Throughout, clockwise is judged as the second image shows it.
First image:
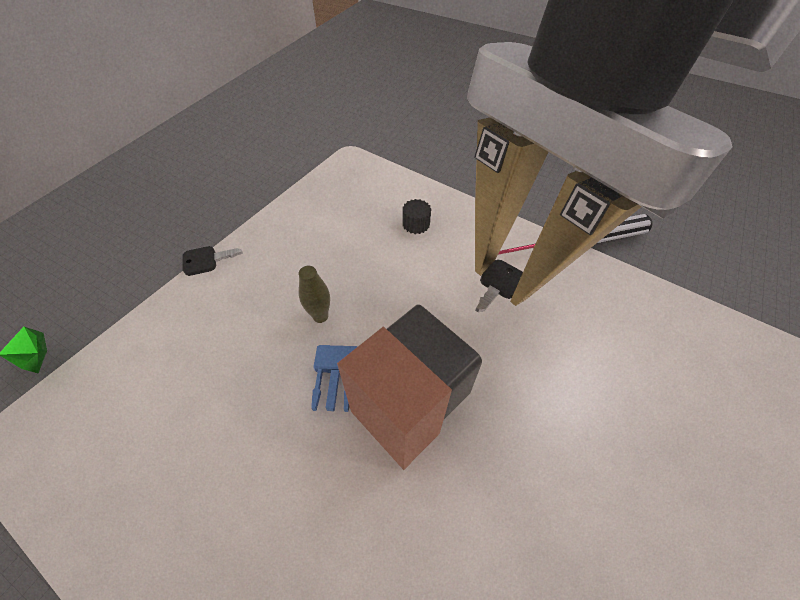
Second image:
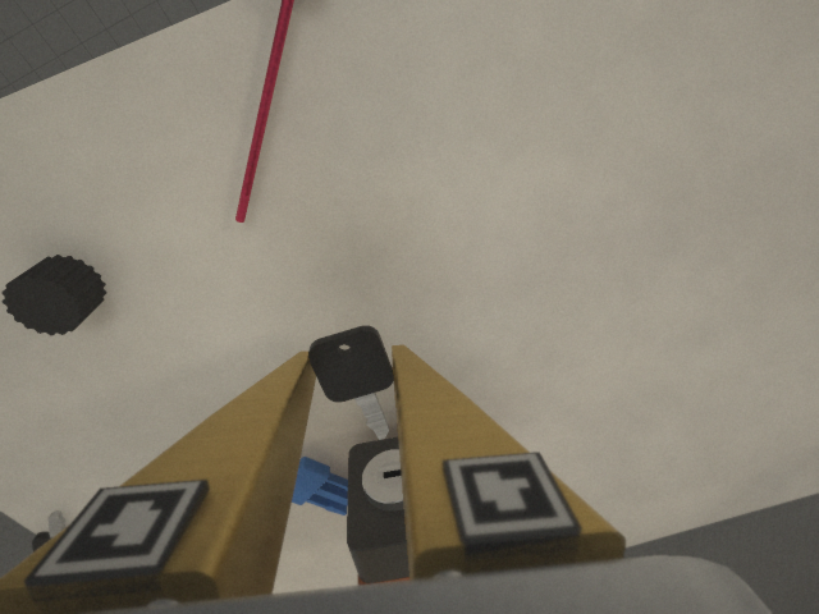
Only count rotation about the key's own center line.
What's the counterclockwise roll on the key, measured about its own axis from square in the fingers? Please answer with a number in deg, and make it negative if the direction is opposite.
1
